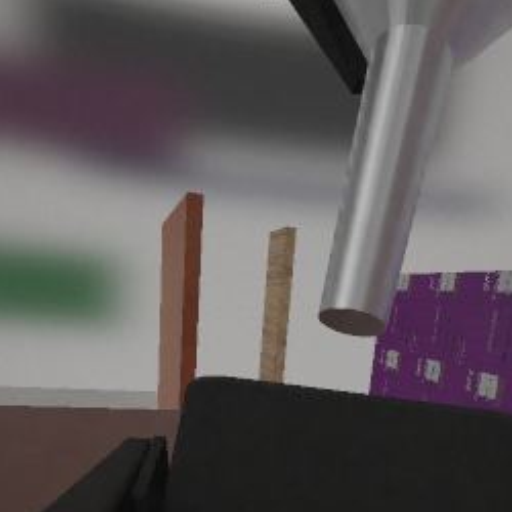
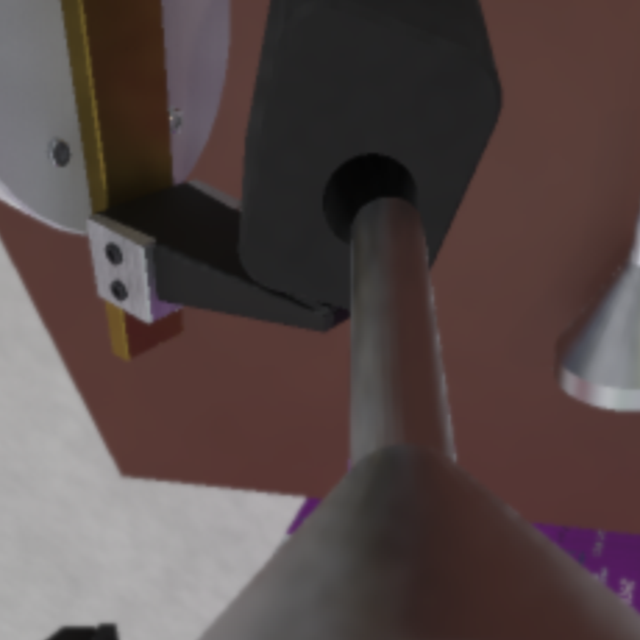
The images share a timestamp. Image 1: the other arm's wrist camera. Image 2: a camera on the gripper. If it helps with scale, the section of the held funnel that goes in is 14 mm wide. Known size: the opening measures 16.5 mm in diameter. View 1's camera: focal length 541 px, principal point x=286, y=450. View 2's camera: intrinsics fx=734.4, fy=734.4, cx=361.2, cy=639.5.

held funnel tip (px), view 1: x=351, y=323
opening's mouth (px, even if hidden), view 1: x=371, y=426
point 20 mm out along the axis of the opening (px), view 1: x=390, y=304
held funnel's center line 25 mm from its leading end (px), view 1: x=383, y=181
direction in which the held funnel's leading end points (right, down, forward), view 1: [-0.22, 0.97, -0.12]
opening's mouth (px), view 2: x=370, y=204
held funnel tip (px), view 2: x=387, y=232
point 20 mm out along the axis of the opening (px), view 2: x=376, y=279
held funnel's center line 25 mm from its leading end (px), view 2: x=394, y=350
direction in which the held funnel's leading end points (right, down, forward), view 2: [-0.03, -0.90, 0.43]
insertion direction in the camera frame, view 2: [-0.04, -0.88, 0.48]
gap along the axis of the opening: 16.2 mm
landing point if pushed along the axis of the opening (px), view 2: x=381, y=171
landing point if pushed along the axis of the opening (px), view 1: x=335, y=421
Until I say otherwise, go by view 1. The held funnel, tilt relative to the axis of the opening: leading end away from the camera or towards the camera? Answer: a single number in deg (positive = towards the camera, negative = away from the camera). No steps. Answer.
0.0
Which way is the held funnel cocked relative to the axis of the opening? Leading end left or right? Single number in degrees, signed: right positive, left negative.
-3.0
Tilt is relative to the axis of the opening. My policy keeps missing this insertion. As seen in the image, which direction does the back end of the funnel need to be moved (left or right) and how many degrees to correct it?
Left, 3.0 degrees
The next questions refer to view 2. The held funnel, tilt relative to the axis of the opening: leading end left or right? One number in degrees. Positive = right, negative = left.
1.0
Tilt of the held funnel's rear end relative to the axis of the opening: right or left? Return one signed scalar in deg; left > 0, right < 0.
1.0
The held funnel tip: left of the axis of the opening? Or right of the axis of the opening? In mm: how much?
2.3 mm right
